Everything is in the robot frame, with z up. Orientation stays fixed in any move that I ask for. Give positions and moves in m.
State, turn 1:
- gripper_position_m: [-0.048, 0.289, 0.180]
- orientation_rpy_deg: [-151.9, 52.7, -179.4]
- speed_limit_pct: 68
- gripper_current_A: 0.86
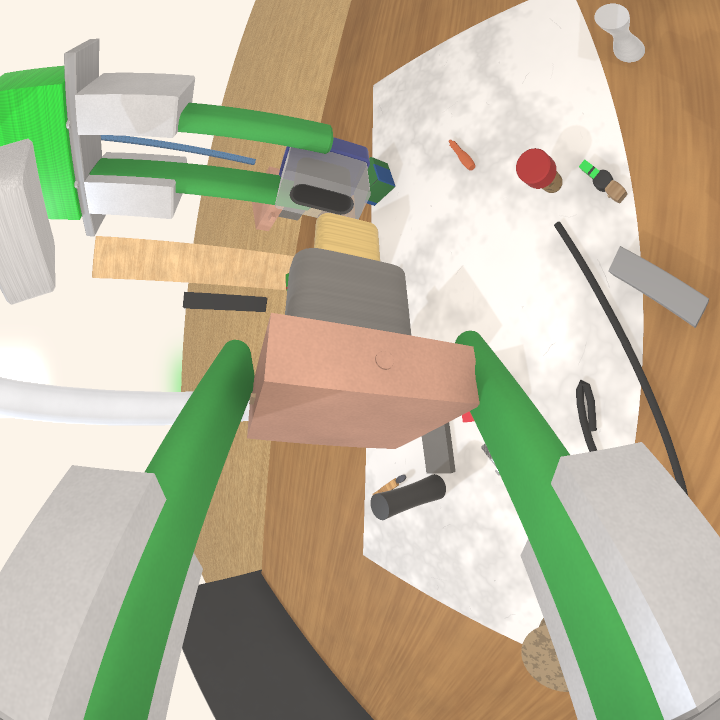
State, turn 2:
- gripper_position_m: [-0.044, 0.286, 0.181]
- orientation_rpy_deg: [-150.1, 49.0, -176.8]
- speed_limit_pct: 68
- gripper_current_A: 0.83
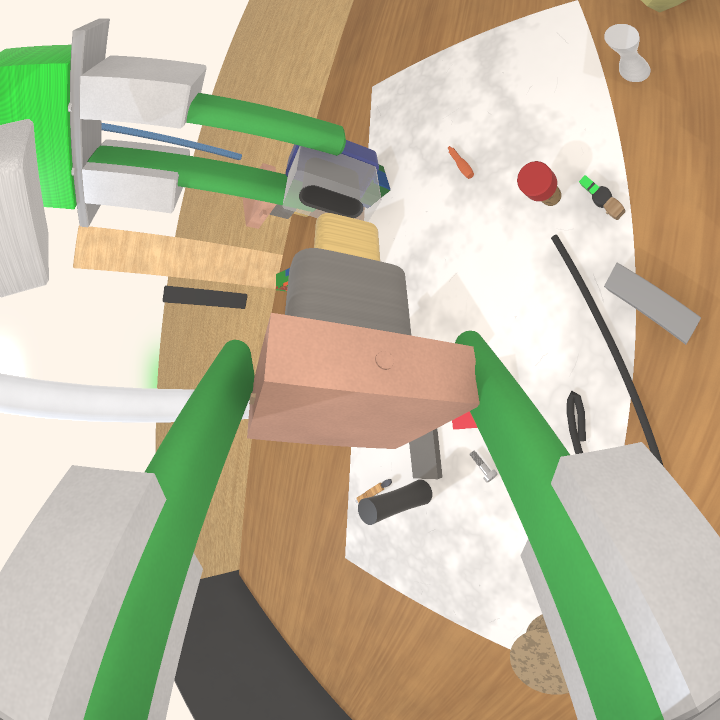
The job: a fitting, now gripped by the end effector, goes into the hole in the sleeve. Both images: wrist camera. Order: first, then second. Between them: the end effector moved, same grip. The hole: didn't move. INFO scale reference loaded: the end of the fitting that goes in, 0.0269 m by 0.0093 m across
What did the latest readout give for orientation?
[-150.1, 49.0, -176.8]

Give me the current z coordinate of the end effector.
0.181 m

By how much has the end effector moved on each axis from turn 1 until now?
[0.004, -0.003, 0.001]
